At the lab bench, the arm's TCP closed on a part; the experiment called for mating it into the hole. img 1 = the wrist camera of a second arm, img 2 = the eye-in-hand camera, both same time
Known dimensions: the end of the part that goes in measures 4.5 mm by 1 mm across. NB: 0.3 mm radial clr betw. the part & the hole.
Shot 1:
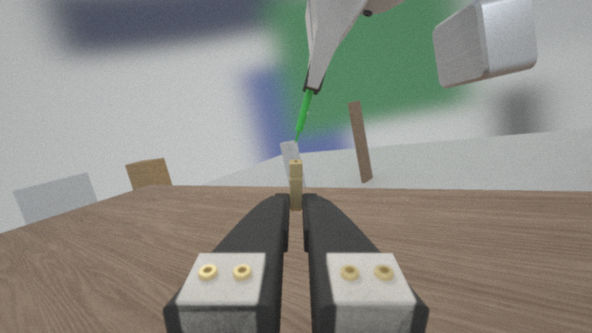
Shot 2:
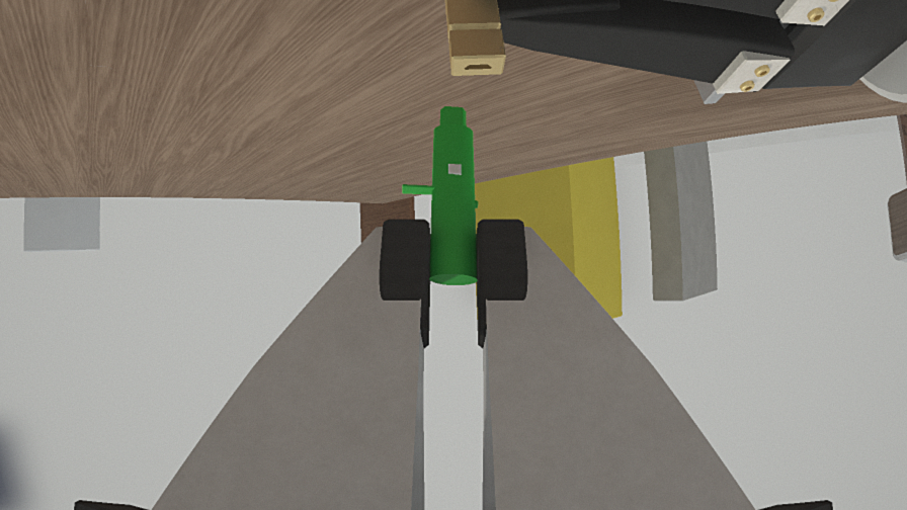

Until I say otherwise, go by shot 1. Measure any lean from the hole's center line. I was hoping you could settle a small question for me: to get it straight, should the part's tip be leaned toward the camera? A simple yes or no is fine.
No
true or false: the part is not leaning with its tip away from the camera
true
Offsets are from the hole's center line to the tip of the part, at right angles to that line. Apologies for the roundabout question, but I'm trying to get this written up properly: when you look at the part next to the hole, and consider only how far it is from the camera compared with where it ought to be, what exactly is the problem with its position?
It's too far from the camera
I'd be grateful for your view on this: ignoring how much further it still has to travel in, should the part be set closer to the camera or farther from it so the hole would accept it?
closer
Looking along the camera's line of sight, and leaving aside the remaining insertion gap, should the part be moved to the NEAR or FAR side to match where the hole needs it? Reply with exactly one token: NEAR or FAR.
NEAR
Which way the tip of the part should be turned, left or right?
It should be turned to the right.
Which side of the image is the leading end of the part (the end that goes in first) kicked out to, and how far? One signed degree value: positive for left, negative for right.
15.5°
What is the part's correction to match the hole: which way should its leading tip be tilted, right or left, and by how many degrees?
Right, 15.5 degrees
